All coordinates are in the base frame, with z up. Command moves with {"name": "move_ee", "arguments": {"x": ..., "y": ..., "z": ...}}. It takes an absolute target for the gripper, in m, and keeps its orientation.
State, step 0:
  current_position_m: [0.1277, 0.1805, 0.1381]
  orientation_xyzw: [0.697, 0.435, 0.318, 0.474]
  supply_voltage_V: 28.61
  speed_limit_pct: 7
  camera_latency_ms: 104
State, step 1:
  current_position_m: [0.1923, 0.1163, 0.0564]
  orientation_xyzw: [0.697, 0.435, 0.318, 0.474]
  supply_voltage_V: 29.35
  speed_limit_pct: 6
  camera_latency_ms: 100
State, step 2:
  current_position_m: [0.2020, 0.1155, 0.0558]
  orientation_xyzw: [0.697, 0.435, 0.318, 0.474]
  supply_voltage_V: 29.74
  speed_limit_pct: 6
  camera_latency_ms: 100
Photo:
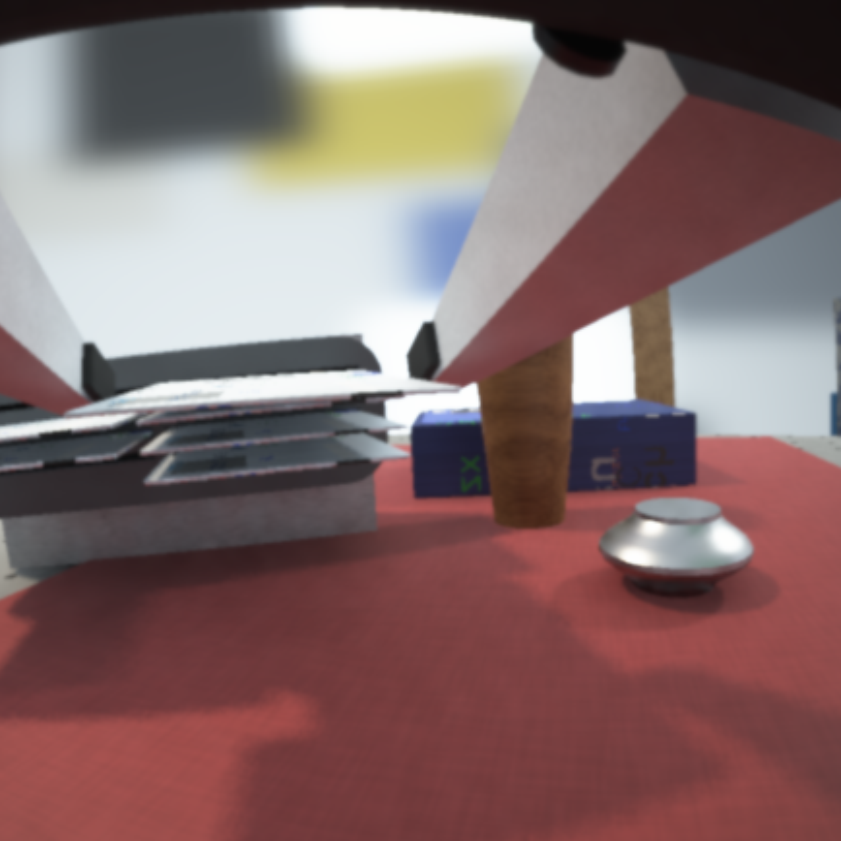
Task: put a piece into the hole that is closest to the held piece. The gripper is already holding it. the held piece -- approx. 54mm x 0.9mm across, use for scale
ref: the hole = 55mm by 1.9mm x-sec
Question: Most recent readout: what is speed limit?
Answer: 6%
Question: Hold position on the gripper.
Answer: {"name": "move_ee", "arguments": {"x": 0.2020, "y": 0.1155, "z": 0.0558}}
